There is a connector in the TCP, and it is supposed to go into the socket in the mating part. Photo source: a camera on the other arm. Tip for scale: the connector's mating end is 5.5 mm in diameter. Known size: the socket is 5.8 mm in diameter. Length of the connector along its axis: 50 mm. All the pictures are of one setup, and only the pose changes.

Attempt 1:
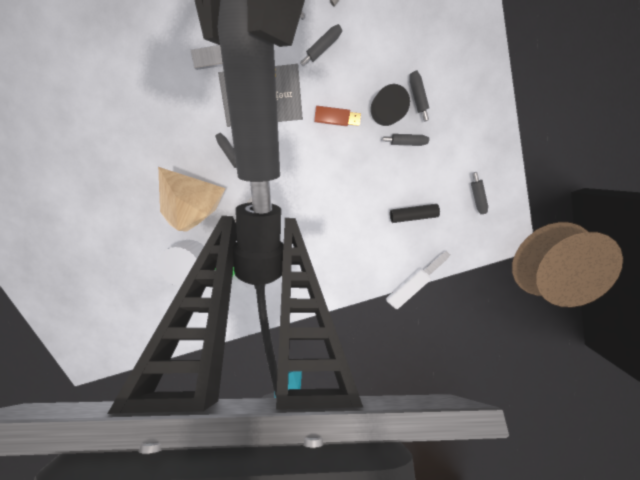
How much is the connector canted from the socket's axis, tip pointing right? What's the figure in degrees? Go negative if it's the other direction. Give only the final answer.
4
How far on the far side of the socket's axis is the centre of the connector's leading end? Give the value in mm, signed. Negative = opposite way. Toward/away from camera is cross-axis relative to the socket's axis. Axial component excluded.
-4.2
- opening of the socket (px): (258, 208)
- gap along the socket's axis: 0.3 mm

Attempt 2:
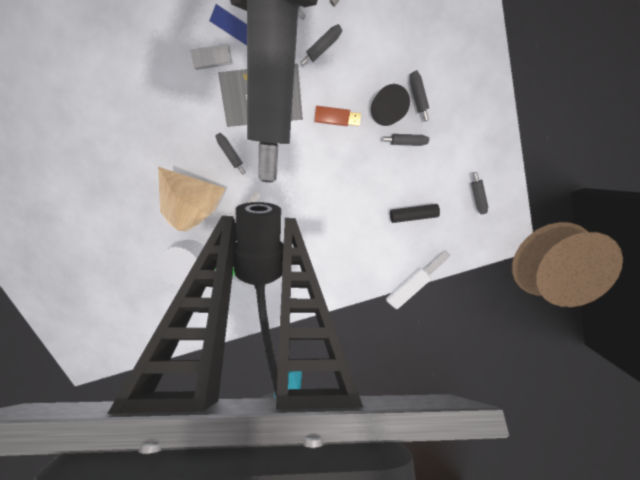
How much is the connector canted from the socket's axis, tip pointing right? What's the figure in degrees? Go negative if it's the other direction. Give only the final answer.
-2
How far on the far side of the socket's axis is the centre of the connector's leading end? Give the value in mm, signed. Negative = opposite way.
-1.8
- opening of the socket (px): (258, 208)
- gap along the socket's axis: 9.1 mm

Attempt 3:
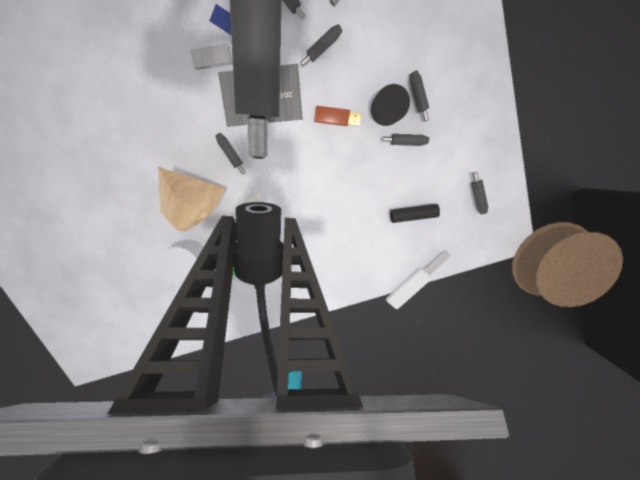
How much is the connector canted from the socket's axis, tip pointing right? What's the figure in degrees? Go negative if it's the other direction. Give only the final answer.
0
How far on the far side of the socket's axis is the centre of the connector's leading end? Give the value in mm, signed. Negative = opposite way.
0.0
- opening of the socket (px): (258, 208)
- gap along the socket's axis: 15.3 mm

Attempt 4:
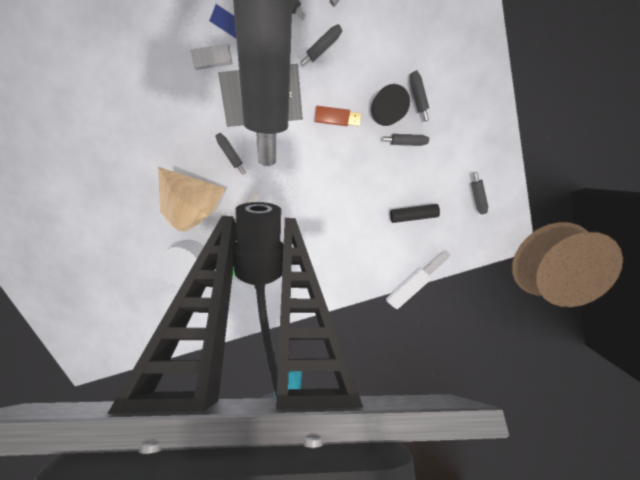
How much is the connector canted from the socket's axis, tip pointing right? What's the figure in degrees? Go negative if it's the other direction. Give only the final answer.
2
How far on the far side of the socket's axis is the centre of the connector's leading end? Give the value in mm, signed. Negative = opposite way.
0.6
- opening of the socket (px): (258, 208)
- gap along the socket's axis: 13.8 mm

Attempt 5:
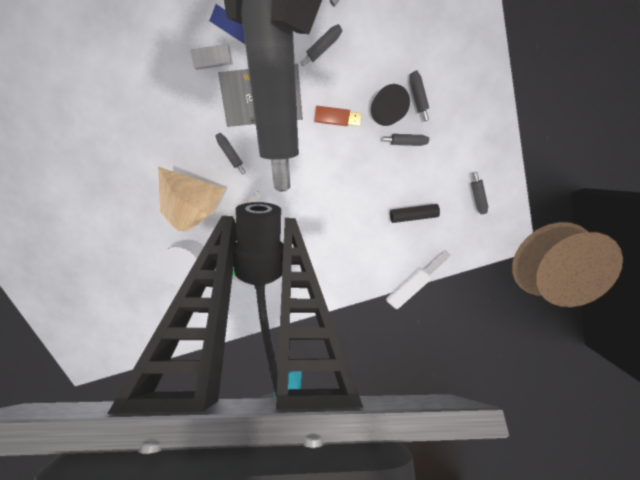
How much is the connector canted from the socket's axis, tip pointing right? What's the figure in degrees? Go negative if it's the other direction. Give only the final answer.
6
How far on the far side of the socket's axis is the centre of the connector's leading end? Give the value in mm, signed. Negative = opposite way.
3.4
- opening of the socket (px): (258, 208)
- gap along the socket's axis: 5.5 mm

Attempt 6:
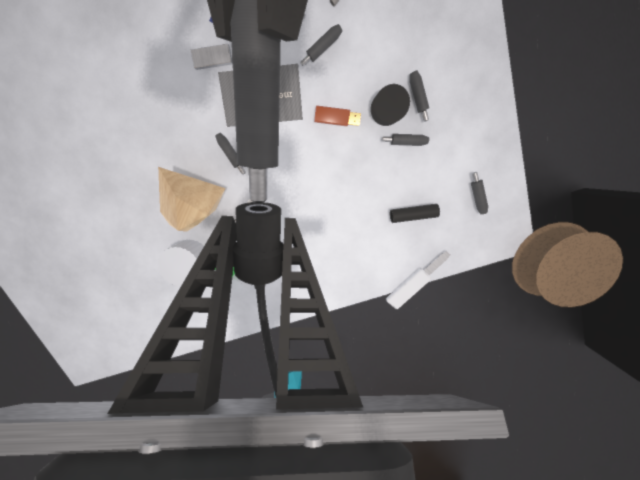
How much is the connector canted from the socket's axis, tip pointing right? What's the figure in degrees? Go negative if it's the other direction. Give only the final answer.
0
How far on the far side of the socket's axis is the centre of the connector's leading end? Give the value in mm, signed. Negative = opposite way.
-0.1
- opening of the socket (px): (258, 208)
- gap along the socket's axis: 2.5 mm

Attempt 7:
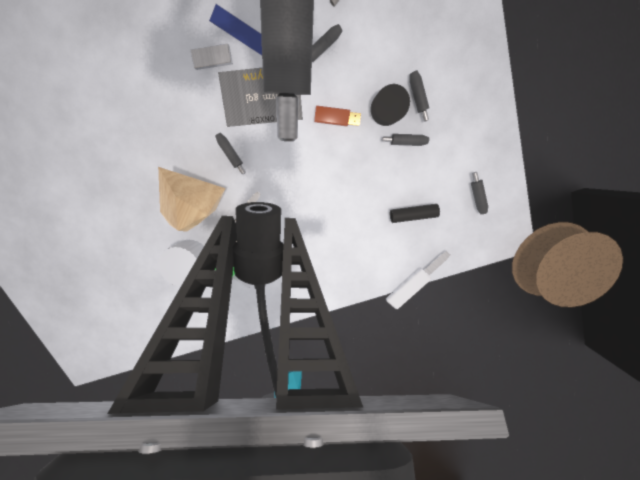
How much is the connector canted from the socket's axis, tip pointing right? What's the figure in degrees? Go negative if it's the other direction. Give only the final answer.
2
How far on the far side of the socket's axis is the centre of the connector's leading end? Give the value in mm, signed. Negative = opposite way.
-4.4
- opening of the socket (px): (258, 208)
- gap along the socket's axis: 20.9 mm

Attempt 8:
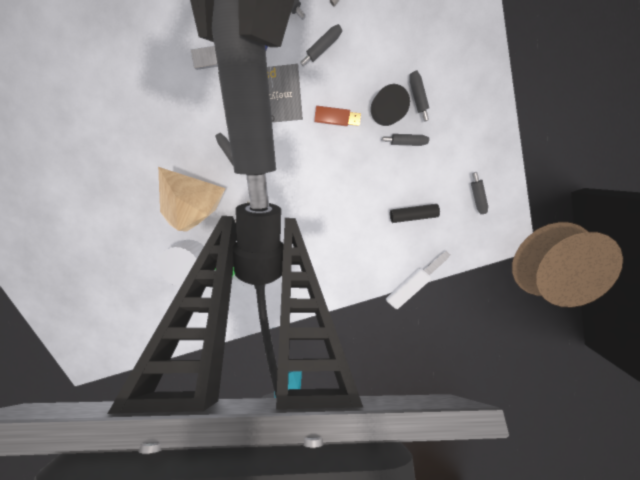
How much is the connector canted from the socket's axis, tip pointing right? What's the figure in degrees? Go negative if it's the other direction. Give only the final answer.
6
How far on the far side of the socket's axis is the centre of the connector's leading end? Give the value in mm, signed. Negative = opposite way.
-3.7
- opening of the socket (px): (258, 208)
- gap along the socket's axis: 1.3 mm
